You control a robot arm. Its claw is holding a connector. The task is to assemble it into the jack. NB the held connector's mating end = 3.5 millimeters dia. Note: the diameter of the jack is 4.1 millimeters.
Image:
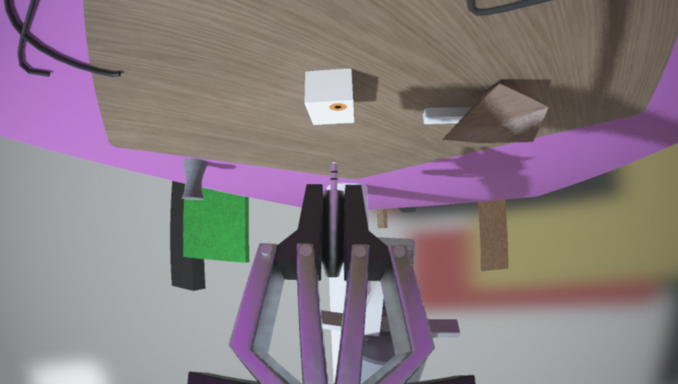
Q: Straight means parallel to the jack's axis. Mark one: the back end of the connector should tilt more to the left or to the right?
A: right
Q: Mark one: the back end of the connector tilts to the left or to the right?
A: left
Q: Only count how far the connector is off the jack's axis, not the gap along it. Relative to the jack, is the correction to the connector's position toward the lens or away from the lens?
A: Away from the lens
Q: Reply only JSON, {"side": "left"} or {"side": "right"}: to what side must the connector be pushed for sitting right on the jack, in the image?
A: {"side": "right"}
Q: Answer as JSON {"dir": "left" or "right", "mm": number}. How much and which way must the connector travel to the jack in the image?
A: {"dir": "right", "mm": 3}
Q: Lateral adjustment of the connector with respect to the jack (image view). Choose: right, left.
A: Right
